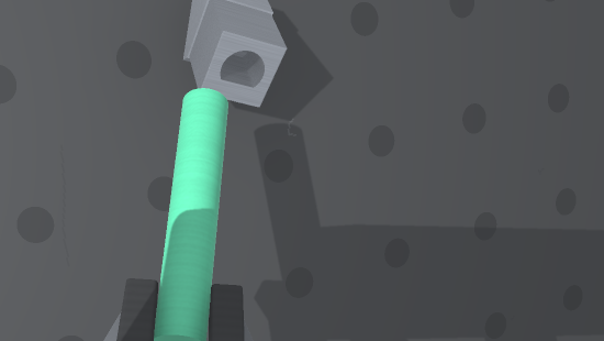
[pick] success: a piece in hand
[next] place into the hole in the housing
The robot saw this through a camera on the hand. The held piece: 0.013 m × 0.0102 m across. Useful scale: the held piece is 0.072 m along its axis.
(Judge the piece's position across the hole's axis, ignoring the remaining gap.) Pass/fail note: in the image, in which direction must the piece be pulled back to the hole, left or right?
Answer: Right
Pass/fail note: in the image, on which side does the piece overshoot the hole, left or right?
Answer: Left
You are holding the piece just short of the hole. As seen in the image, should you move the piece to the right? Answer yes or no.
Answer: Yes
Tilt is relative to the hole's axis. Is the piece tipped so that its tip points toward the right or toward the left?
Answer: Its tip points toward the right.
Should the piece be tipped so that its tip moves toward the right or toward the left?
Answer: Its tip should move toward the left.
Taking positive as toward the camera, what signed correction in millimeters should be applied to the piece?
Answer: -8 mm
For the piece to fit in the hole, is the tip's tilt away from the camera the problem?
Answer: No
